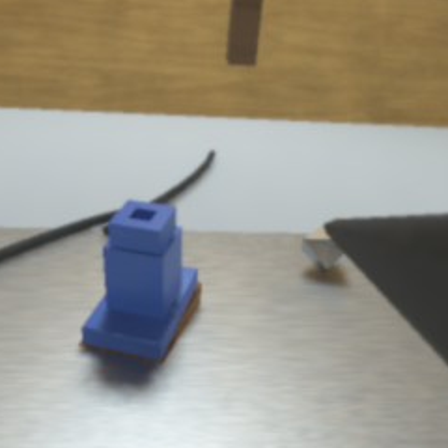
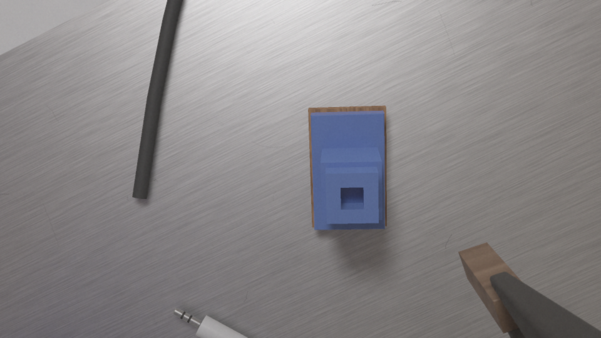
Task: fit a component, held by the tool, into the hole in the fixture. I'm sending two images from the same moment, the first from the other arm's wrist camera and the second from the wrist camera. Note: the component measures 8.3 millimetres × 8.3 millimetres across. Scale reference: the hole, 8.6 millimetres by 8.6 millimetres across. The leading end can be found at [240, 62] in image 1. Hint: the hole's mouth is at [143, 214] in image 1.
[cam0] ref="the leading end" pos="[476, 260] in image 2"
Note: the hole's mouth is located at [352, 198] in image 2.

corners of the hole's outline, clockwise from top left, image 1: [136, 207], [157, 211], [150, 221], [128, 218]
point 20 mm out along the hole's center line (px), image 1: [142, 164]
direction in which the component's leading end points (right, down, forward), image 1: [-0.05, 0.89, 0.44]
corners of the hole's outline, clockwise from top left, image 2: [340, 187], [363, 187], [363, 209], [340, 209]
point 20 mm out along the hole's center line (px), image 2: [353, 214]
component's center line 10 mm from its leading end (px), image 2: [485, 272]
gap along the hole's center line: 59.1 mm
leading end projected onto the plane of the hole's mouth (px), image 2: [442, 201]
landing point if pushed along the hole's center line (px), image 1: [230, 230]
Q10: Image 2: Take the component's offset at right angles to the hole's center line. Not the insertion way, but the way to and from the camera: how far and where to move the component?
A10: 11.6 mm closer to the camera
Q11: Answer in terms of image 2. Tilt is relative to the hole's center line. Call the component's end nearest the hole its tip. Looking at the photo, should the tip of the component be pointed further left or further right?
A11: It should be pointed further right.
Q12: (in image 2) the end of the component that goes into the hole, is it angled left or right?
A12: left
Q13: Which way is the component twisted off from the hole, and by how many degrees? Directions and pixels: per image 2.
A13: Counterclockwise, 18°
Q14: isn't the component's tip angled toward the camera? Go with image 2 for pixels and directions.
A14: no
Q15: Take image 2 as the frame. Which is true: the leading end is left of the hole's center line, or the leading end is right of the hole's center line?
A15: right
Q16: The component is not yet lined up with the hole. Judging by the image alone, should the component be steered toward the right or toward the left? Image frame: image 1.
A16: Toward the left
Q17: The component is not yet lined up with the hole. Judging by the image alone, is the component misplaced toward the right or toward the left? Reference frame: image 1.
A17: Toward the right
